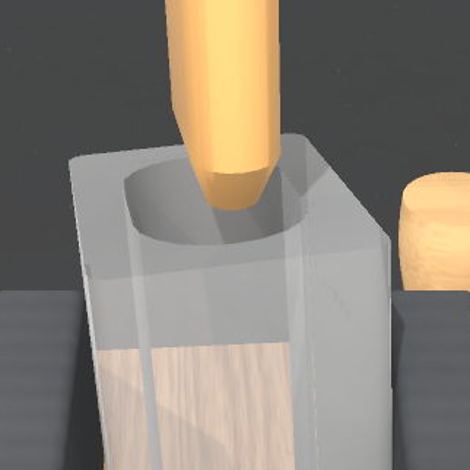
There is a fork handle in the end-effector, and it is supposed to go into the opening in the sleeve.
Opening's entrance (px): (210, 195)
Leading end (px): (226, 181)
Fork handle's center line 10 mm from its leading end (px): (220, 39)
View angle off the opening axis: 72°
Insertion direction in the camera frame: [0.06, 0.91, 0.42]
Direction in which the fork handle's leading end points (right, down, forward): [0.03, 0.83, 0.56]
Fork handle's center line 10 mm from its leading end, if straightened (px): (216, 32)
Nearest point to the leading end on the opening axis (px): (209, 176)
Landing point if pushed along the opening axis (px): (227, 201)
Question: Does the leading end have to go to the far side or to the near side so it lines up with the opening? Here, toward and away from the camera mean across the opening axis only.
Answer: Far side
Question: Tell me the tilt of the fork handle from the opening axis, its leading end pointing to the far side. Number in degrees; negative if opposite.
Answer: 9
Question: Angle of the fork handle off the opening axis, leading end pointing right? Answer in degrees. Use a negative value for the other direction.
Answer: -1
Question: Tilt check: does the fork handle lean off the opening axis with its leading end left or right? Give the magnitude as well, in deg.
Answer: Left, 1°
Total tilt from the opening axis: 9°
